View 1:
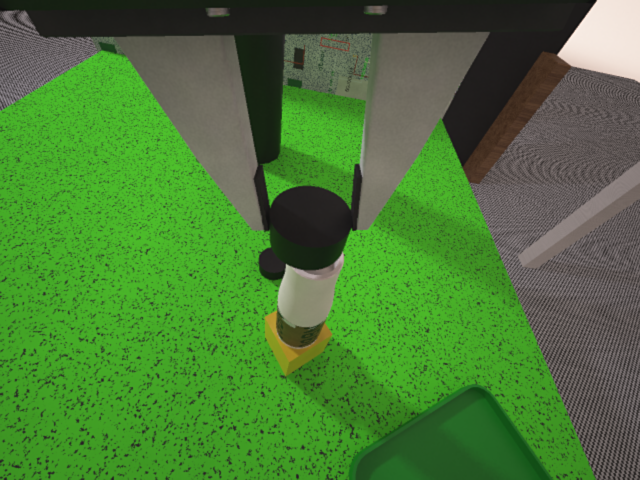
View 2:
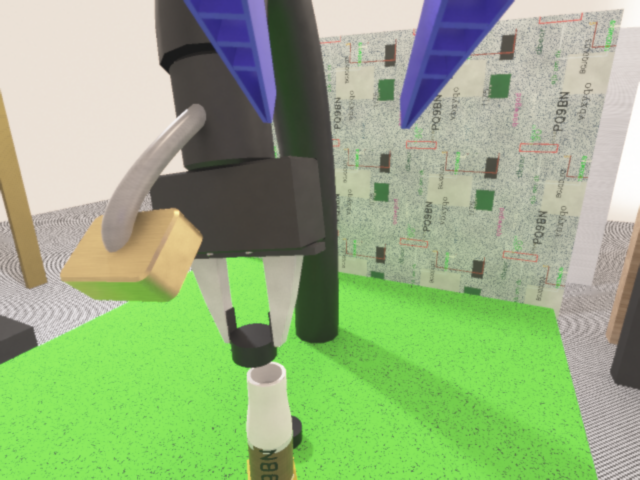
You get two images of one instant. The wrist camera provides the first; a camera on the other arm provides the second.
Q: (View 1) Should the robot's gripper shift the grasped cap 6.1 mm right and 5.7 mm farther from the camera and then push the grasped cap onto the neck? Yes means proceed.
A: Yes. It's already straight, so go ahead.
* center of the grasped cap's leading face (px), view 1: (307, 238)
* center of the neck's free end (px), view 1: (316, 254)
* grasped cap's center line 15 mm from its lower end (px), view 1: (311, 218)
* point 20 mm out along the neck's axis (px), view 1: (321, 231)
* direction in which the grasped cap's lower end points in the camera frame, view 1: [-0.14, 0.61, 0.78]
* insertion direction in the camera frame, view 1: [-0.15, 0.61, 0.78]
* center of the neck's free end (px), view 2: (266, 373)
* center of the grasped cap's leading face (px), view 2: (254, 354)
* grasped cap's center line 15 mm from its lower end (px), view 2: (253, 338)
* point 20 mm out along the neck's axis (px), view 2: (265, 352)
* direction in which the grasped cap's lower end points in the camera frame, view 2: [0.01, 0.95, 0.31]
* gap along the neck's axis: 19.4 mm
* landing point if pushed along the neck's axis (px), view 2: (256, 374)
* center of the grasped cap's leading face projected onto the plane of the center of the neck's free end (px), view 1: (303, 260)

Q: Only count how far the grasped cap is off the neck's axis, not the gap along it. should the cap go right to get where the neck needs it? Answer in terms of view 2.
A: yes

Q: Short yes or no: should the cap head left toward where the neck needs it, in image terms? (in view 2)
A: No
